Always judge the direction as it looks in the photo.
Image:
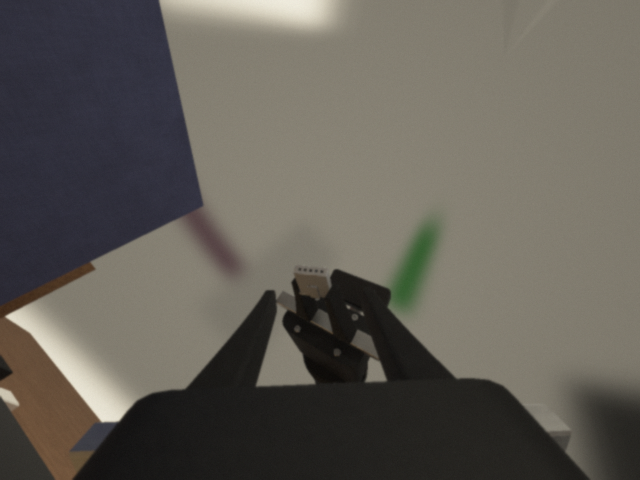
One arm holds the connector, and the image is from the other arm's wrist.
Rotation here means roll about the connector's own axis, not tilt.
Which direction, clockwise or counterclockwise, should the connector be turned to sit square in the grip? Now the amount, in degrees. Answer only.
Clockwise, 20°
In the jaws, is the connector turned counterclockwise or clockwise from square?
Counterclockwise
